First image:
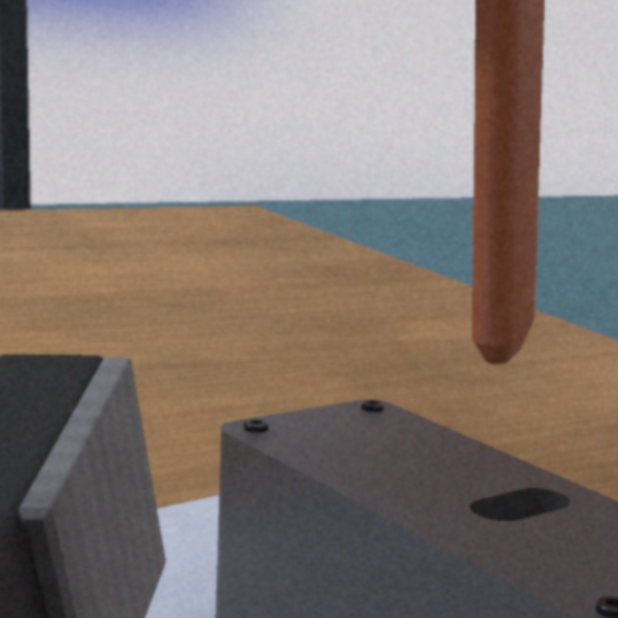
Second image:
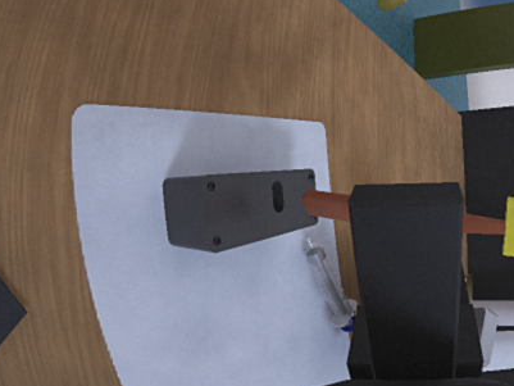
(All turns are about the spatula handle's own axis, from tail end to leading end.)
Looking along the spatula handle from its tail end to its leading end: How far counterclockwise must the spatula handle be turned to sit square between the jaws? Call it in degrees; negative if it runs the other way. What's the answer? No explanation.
-10
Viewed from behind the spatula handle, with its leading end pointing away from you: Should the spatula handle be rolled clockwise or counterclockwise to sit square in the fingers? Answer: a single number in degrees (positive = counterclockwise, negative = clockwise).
-10
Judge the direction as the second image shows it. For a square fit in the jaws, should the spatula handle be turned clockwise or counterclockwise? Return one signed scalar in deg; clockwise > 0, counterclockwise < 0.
+10
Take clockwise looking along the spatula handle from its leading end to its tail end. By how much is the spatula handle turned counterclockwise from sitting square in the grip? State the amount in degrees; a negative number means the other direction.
-10
